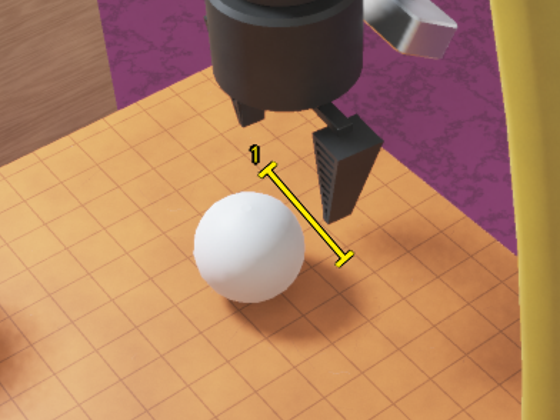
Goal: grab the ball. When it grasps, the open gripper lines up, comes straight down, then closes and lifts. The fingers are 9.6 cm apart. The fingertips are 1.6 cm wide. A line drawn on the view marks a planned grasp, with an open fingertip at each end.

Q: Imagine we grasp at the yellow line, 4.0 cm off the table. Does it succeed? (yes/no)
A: no
